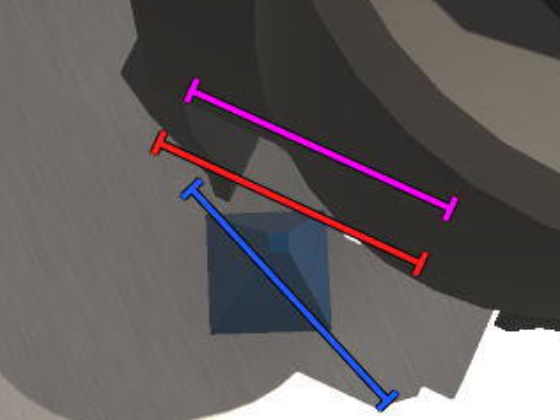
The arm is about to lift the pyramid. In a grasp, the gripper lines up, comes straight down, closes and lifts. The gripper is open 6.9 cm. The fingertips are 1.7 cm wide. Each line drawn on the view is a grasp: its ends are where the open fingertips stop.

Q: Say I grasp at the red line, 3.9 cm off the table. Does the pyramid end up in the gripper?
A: No
